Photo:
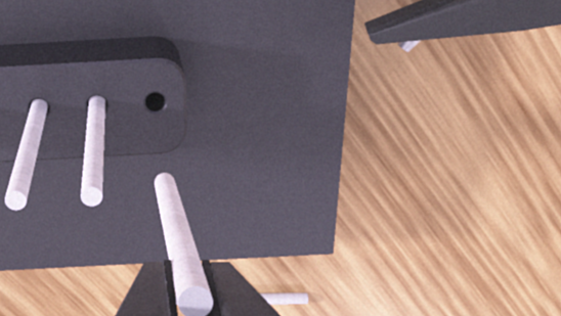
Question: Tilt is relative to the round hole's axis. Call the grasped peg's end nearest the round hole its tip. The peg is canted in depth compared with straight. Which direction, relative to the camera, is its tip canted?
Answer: Away from the camera
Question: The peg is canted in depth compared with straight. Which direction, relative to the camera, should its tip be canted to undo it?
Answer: Toward the camera
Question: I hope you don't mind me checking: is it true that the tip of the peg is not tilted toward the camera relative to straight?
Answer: Yes
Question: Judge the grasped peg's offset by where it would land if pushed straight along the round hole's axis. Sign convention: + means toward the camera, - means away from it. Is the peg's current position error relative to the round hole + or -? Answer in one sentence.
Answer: The error is -.
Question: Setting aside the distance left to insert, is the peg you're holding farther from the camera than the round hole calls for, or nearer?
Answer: Farther
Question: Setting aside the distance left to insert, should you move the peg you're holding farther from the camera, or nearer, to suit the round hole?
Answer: Nearer
